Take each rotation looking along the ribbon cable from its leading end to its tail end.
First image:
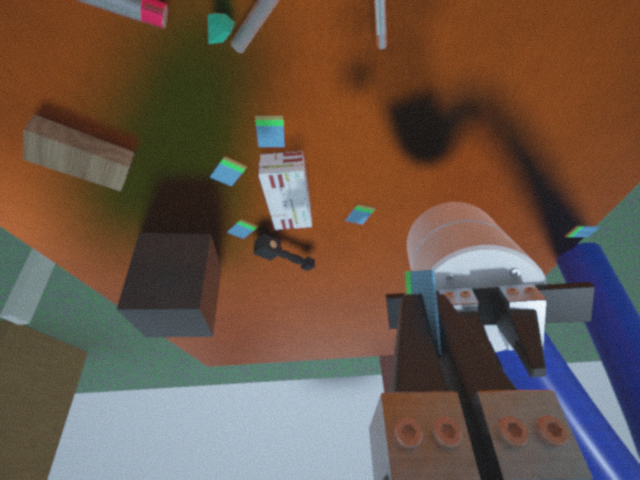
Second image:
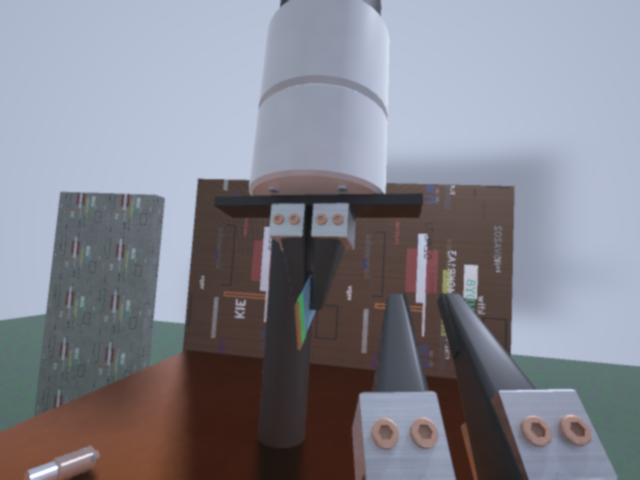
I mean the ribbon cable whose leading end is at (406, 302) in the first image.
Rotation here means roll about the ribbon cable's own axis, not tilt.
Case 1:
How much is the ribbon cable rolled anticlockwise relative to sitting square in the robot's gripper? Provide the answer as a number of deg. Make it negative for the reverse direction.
-2

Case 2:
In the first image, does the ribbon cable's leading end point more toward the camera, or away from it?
away

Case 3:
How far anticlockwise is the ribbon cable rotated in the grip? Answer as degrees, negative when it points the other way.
-2
